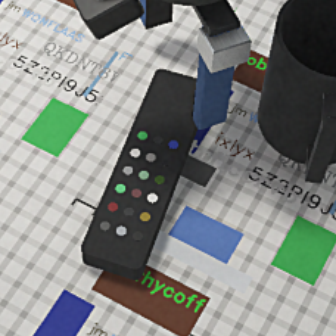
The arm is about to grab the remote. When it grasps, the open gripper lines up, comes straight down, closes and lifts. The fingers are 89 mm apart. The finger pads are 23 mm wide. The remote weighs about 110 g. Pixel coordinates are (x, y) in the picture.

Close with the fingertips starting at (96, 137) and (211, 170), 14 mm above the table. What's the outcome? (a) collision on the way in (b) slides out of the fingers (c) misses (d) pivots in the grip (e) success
e
